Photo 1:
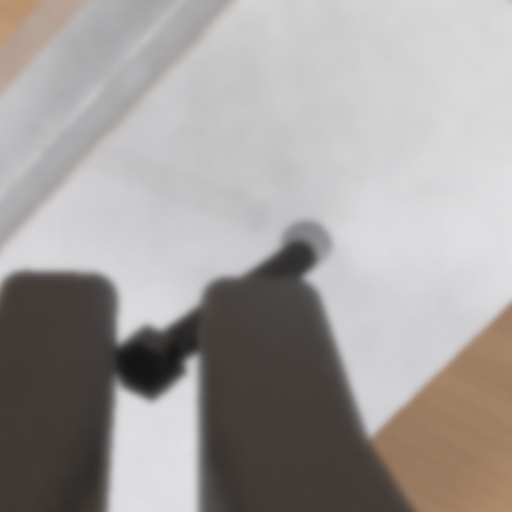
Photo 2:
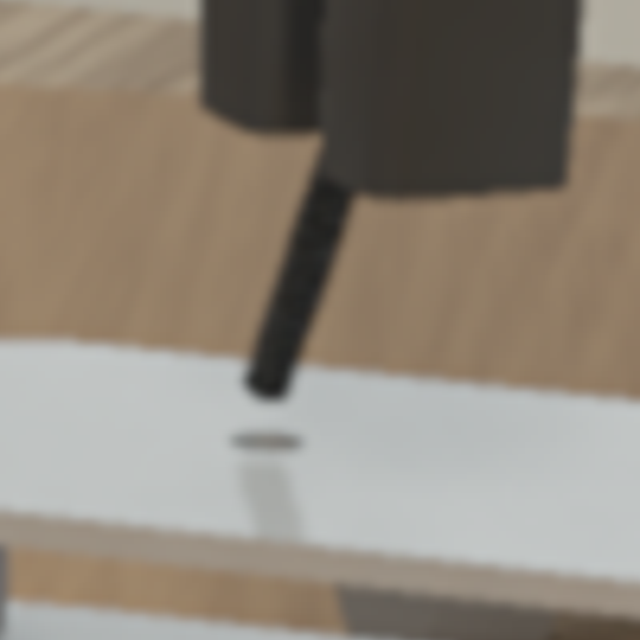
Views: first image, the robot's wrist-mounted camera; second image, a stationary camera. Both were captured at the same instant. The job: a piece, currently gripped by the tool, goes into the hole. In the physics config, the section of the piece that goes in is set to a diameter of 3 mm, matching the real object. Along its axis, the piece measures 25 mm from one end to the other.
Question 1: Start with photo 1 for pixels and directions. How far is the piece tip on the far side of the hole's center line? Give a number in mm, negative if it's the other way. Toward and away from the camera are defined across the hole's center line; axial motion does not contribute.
-0.5
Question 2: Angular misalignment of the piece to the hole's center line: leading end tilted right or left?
right
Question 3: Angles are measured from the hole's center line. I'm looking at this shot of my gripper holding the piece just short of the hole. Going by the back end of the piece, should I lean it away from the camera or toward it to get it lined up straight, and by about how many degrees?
Away from the camera, 6°
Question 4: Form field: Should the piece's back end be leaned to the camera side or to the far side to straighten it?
The back end should be leaned 6° to the far side.
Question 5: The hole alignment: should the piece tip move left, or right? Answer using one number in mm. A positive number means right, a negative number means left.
+0.4
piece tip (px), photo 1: (302, 255)
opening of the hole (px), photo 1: (306, 244)
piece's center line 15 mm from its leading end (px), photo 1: (211, 319)
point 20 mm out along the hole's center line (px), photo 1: (319, 350)
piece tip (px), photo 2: (265, 387)
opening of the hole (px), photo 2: (266, 442)
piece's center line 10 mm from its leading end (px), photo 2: (309, 257)
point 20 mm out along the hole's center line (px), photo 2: (280, 93)
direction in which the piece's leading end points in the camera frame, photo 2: [-0.24, 0.69, 0.68]
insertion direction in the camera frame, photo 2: [-0.04, 0.95, 0.29]
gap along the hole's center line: 3.4 mm
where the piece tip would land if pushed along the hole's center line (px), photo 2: (263, 445)
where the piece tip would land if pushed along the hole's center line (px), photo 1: (300, 239)
